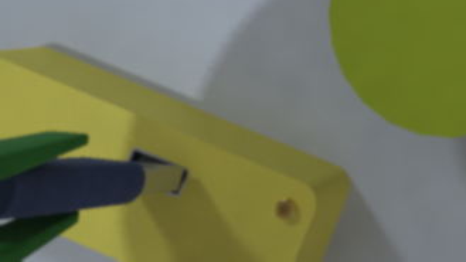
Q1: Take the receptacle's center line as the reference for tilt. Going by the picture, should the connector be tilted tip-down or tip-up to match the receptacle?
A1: tip-up

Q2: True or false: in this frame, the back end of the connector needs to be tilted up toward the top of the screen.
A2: False

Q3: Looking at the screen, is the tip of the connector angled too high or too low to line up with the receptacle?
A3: Too low

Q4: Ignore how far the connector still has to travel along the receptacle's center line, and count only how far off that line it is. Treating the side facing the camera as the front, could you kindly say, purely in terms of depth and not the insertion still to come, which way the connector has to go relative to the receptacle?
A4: Toward the back

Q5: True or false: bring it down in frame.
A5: False

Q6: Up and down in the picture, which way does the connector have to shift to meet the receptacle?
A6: Up

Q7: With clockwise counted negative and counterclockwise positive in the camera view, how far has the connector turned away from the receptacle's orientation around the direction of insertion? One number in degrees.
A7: +16°

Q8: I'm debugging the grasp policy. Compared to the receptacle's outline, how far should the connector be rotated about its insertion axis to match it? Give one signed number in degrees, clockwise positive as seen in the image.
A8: 16°
